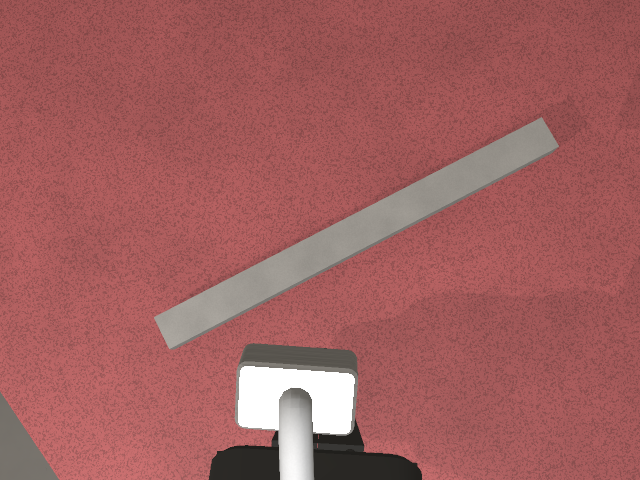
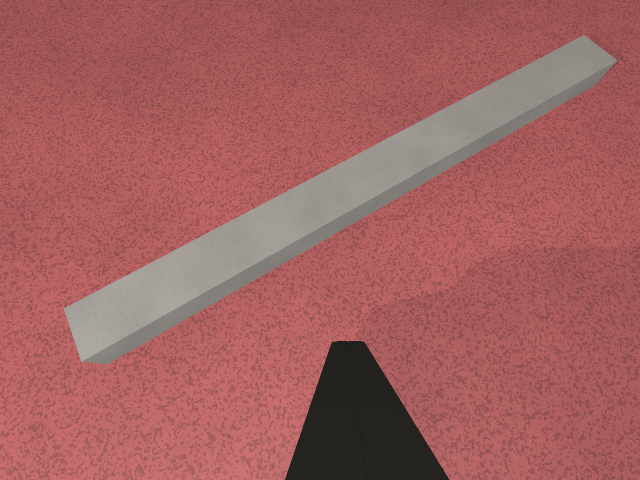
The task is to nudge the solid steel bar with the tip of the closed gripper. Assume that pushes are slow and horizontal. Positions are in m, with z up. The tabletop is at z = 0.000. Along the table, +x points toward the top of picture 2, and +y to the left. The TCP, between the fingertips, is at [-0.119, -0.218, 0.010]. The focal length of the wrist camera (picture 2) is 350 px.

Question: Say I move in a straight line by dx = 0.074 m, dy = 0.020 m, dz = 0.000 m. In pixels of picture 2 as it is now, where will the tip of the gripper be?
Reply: [298, 174]

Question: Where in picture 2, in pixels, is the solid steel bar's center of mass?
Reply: [381, 175]

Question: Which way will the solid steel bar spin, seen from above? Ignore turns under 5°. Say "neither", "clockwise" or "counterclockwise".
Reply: clockwise
